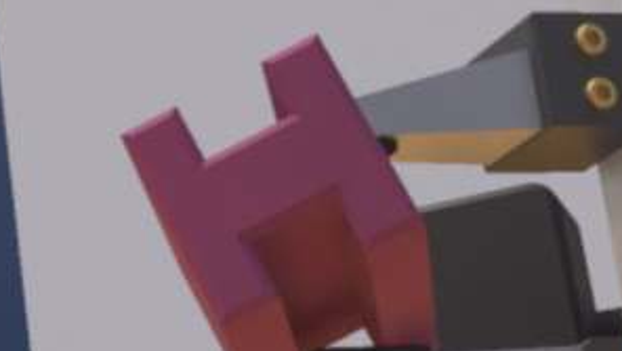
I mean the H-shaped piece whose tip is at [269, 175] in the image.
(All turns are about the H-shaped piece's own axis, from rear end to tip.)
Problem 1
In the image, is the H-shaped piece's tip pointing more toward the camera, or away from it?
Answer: toward

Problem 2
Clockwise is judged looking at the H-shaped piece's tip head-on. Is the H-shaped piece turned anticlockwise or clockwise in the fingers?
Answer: anticlockwise

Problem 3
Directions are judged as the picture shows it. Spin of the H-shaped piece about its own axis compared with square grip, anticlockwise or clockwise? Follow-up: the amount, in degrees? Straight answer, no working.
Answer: anticlockwise, 20 degrees

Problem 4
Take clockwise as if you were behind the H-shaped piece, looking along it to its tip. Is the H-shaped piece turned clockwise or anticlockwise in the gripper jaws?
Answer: clockwise

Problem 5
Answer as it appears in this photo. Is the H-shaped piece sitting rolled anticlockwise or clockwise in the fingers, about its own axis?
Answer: anticlockwise
